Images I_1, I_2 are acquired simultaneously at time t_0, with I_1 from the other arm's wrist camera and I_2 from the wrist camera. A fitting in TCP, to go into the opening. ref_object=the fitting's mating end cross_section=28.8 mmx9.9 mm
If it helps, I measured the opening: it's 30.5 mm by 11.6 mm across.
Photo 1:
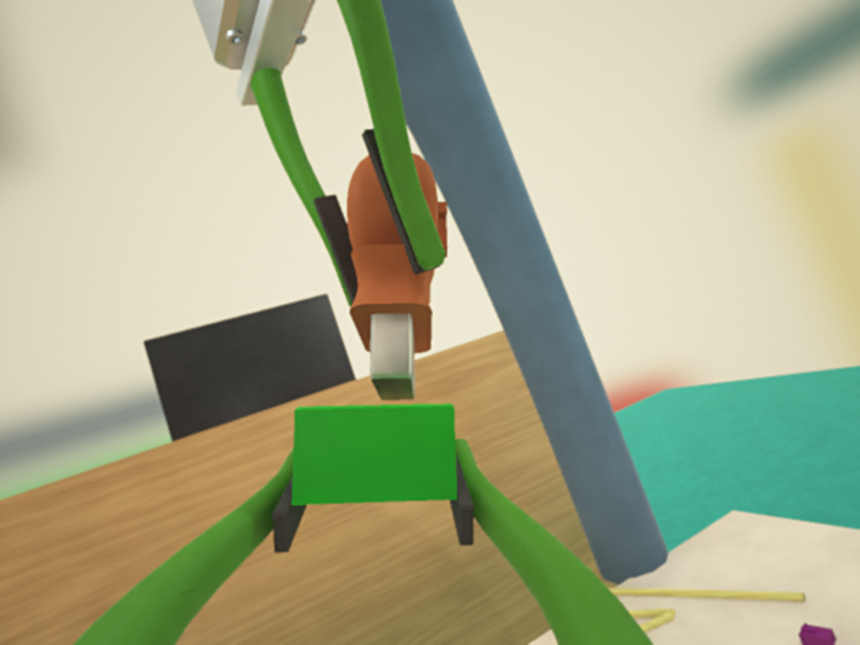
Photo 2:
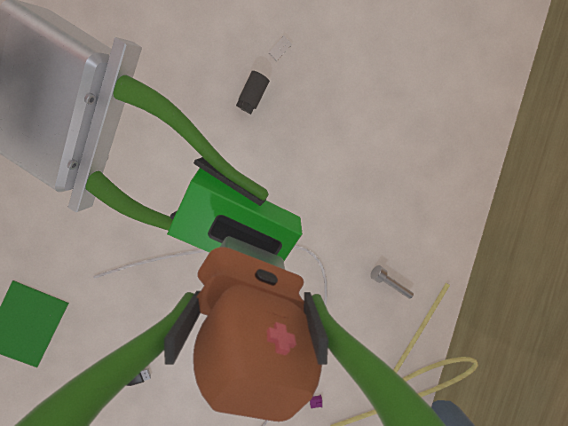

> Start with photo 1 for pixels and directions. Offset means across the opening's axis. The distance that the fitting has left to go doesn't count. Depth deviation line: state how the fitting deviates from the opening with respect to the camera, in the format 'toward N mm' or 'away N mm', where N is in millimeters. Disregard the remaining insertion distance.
away 4.5 mm

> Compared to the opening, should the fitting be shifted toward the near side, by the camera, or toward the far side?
Toward the near side, 4.5 mm.

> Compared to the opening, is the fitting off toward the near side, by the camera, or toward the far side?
Toward the far side, 4.5 mm.

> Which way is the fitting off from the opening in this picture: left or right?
right

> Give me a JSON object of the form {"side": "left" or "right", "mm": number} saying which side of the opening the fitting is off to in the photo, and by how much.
{"side": "right", "mm": 3.3}

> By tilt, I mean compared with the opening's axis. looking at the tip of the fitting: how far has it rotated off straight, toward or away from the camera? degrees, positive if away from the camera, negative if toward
-9°

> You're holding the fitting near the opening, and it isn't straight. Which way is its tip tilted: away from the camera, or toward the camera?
toward
